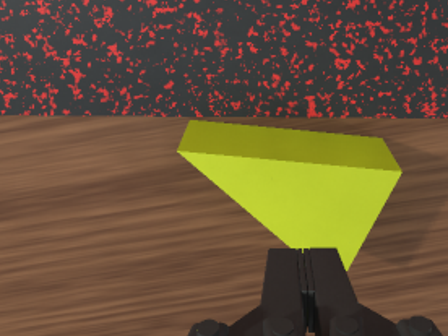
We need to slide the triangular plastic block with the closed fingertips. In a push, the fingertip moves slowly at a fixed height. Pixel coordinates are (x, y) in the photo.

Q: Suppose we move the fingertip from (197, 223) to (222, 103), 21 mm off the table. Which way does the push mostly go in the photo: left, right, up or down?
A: up

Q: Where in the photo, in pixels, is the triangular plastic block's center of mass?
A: (303, 184)

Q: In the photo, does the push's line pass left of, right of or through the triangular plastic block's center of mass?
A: Left of it

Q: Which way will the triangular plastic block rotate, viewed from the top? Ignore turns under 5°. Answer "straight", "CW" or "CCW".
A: CW
